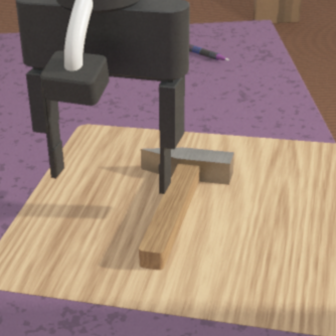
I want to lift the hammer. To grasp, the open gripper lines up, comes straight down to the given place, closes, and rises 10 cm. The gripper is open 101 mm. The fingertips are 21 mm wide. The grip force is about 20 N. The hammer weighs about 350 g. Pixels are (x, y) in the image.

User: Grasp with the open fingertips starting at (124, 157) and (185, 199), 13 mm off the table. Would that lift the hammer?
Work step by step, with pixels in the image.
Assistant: Way in: a finger hits the hammer at (187, 195).
Answer: No
